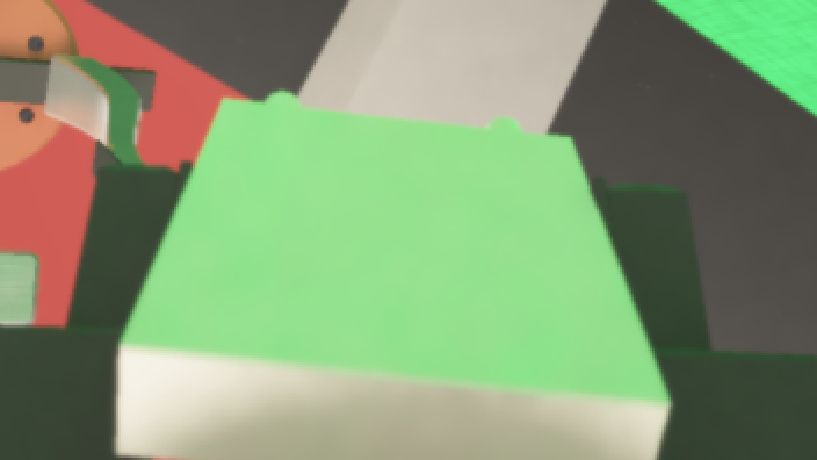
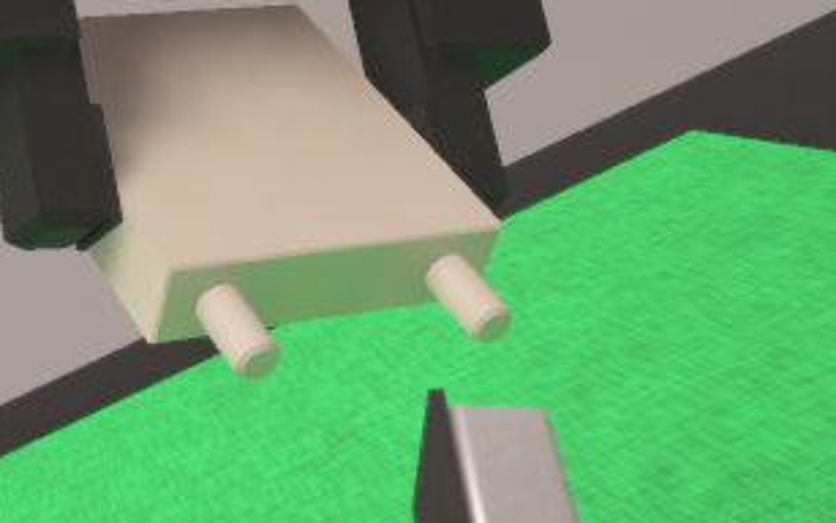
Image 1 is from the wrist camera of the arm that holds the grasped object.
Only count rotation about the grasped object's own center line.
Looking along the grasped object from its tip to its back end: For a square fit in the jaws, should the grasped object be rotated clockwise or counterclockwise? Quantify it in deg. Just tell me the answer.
4° clockwise
